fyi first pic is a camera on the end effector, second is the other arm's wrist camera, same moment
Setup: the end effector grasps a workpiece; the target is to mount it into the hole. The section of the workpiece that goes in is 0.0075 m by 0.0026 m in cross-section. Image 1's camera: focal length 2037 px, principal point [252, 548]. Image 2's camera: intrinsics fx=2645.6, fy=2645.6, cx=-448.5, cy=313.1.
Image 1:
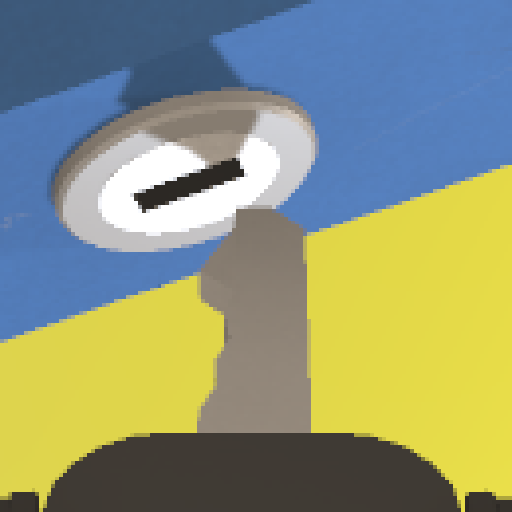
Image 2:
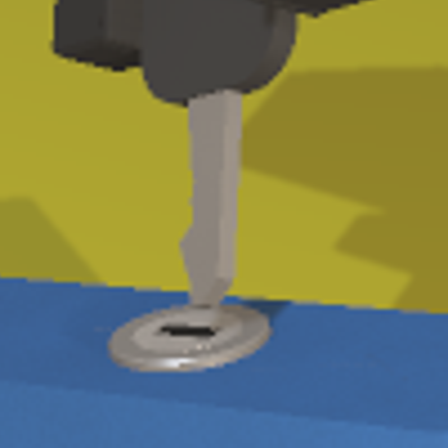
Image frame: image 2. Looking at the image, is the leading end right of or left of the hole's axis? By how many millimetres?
right, 2.4 mm
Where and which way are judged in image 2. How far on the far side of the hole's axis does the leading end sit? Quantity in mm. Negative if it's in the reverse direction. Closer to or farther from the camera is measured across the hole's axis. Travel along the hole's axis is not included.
-2.9
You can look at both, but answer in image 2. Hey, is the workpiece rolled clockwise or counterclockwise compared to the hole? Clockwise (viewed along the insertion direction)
clockwise
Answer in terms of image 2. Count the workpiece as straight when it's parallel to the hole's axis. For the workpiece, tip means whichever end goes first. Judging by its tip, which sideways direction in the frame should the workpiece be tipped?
Right
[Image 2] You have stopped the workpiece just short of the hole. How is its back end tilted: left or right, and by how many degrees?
Right, 11.0°
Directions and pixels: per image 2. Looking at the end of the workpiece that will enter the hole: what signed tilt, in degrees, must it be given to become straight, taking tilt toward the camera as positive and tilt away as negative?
-30.7°
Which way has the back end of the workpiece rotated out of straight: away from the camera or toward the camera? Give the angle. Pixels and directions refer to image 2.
Away from the camera, 30.7°
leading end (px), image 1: [252, 220]
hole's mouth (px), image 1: [189, 184]
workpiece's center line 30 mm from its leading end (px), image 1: [252, 488]
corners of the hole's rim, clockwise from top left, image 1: [131, 193], [237, 155], [246, 175], [142, 212]
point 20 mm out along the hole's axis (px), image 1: [262, 427]
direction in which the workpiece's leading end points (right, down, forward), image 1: [0.00, -0.67, 0.74]
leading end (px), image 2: [203, 306]
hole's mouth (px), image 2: [187, 331]
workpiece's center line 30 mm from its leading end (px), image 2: [215, 71]
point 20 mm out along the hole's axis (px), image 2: [164, 180]
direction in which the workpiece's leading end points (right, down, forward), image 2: [-0.09, 0.98, -0.16]
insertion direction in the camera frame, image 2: [0.21, 0.93, 0.30]
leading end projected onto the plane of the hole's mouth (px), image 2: [208, 336]
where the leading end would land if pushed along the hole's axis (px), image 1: [237, 174]
